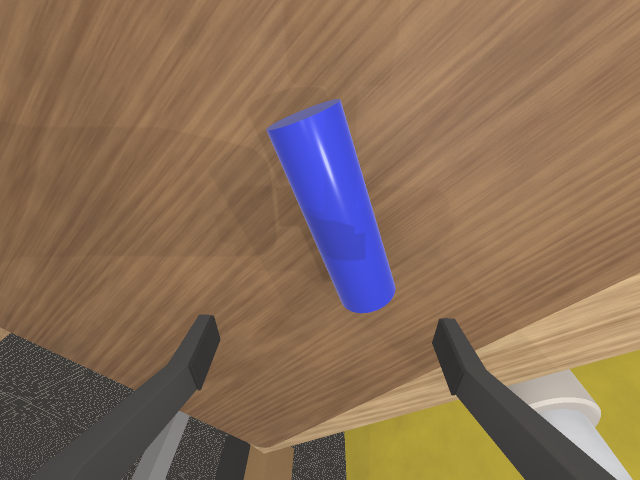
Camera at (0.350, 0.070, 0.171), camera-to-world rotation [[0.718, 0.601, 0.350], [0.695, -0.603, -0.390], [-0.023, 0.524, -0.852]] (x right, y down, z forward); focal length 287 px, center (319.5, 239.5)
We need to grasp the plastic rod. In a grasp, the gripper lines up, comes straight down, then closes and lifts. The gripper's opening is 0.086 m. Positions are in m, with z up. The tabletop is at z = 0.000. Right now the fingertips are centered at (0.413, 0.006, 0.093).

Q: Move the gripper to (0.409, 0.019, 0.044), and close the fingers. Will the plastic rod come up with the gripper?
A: No.

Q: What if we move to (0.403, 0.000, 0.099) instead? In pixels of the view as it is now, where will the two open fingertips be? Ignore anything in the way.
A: (183, 334) and (412, 337)

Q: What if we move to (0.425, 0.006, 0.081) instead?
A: (248, 319) and (441, 322)

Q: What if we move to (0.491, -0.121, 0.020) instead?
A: (239, 376) and (337, 378)
